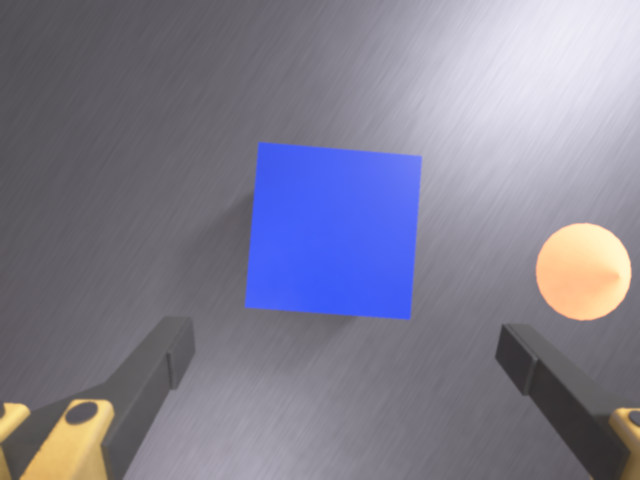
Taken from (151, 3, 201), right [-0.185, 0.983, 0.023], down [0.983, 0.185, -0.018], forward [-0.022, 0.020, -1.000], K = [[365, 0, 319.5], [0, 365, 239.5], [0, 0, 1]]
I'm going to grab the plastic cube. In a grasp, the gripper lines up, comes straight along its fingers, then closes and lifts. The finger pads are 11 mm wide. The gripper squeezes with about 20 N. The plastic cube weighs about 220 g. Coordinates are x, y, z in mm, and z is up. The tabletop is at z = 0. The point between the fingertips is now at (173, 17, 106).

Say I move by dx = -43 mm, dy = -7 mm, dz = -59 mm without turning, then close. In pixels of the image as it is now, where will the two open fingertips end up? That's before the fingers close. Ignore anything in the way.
(242, 196) and (428, 202)

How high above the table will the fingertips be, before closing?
46 mm

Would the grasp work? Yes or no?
Yes

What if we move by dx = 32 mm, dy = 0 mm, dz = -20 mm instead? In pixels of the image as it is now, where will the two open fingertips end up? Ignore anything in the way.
(195, 419) and (447, 423)

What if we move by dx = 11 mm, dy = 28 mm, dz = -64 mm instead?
(301, 335) and (481, 339)
